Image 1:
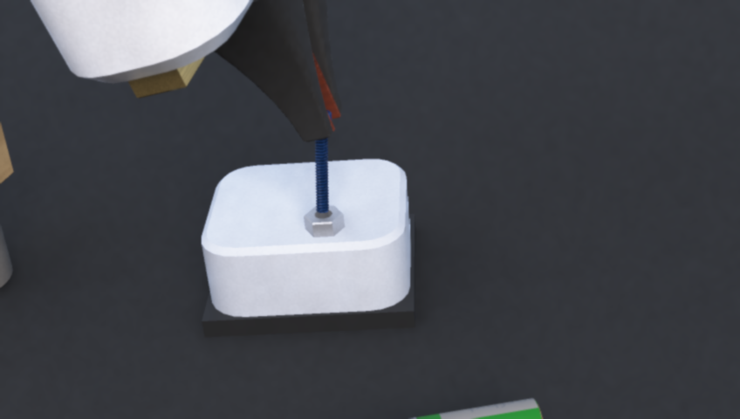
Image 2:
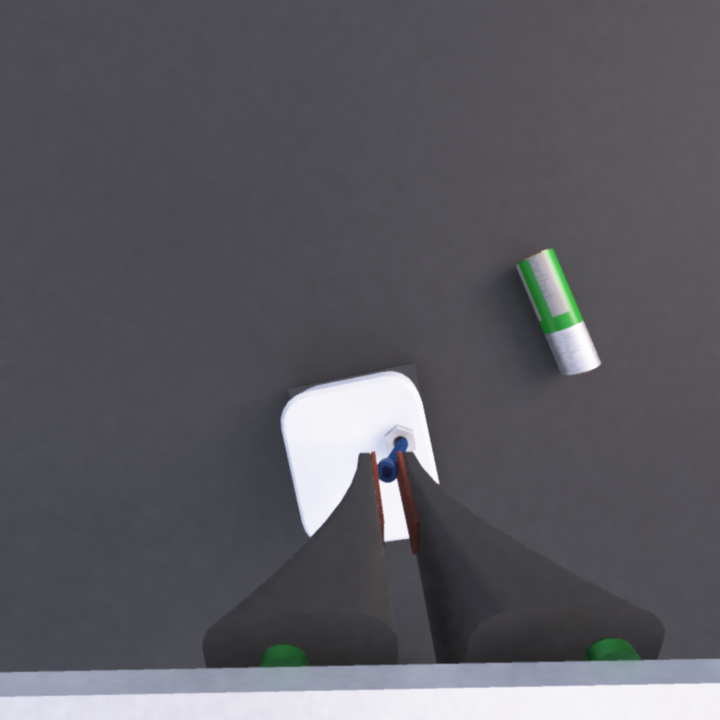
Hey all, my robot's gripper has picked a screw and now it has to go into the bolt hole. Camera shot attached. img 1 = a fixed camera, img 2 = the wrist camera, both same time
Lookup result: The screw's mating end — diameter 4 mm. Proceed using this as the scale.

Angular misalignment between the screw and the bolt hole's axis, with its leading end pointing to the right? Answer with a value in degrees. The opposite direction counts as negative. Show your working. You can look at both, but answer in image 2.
Leading end at (402, 444)
30 mm back along its center line: (386, 471)
If it were straight, that would be at (406, 476)
The difference has a component of 18.6 px to the left
At about 3.72 px/mm, that's 18.6 / 3.72 = 5.0 mm
Its tail end leans asin(5.0 / 30) = 10° that way, so its leading end points to the right
=> 10
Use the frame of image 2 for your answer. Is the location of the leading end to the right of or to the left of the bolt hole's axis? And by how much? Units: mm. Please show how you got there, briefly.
Leading end at (402, 444), bolt hole at (400, 443)
Gap along the axis ≈ 1.6 mm
Pushed straight in, it lands at (402, 443)
Its miss has a component of 2.3 px to the right
Scale that way ≈ 2.8 px/mm
Offset = 2.3 / 2.8 = 0.8 mm
=> Right, 0.8 mm
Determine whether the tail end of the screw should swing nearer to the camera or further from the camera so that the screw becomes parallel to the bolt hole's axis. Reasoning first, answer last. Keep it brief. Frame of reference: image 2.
Leading end at (402, 444)
30 mm back along its center line: (386, 471)
If it were straight, that would be at (406, 476)
The difference has a component of 6.1 px nearer to the camera
At about 3.64 px/mm, that's 6.1 / 3.64 = 1.7 mm
Its tail end leans asin(1.7 / 30) = 3° that way, so its leading end points further from the camera
=> Further
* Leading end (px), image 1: (322, 210)
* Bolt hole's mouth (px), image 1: (323, 214)
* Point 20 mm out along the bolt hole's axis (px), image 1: (316, 155)
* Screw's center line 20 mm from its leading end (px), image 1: (321, 147)
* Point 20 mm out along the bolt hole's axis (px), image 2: (401, 462)
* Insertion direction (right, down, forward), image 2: [0.12, -0.05, 0.99]
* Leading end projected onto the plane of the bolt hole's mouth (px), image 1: (323, 215)
